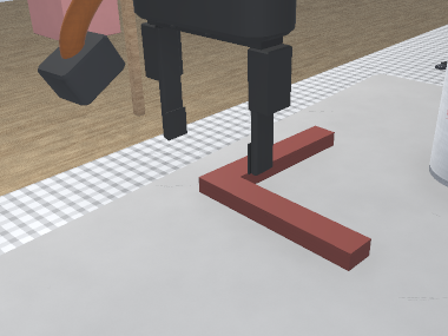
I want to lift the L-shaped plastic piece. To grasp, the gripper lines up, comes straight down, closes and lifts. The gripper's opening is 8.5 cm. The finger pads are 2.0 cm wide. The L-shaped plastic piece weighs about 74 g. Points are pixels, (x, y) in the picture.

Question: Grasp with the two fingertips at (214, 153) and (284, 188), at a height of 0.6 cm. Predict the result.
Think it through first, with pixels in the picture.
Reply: Way in: clear.
The fingers overlap it by 0.7 cm from their tips.
Width at the pads: 2.2 cm
Once gripped, the pads press on it head-on.
Weight: about 74 g
Center of mass: (278, 183), 3.2 cm horizontally from the middle of where it's gripped
The pads can hold that.
Answer: It's held firmly, and lifts cleanly.
